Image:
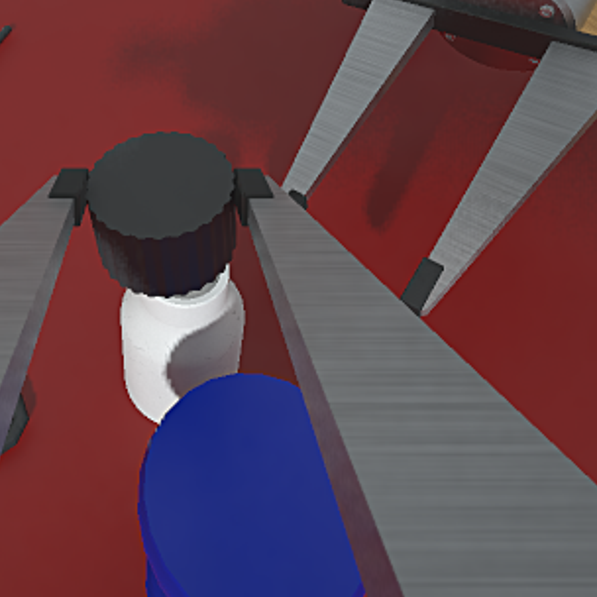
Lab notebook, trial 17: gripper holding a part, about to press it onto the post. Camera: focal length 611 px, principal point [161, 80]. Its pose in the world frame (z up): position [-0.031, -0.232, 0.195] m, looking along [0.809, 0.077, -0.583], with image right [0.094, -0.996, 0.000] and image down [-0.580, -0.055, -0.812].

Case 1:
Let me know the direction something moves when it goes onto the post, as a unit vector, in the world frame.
[0.00, 0.00, -1.00]

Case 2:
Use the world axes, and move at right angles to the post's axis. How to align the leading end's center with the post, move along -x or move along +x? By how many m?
+x, 0.0128 m

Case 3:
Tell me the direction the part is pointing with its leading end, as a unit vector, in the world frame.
[0.01, -0.09, -1.00]

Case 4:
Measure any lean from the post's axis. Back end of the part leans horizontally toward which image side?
Left

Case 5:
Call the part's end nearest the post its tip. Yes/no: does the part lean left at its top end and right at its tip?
yes

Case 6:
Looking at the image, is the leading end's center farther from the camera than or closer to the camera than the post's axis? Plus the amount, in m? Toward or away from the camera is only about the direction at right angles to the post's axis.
closer, 0.0125 m

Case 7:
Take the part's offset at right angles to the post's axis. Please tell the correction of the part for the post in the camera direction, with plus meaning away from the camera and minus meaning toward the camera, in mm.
+12.5 mm

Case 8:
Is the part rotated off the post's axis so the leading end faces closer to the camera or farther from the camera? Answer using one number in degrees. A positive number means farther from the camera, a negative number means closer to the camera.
0

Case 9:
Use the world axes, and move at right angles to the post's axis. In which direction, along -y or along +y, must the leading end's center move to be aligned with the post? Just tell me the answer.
-y

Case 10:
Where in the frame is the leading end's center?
[167, 238]

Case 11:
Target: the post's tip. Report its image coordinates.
[184, 266]

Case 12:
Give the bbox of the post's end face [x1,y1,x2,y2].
[140, 233, 227, 305]

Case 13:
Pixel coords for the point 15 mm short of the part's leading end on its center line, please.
[161, 193]

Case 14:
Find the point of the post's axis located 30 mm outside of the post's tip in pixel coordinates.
[186, 190]

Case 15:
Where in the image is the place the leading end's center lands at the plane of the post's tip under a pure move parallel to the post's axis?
[166, 306]
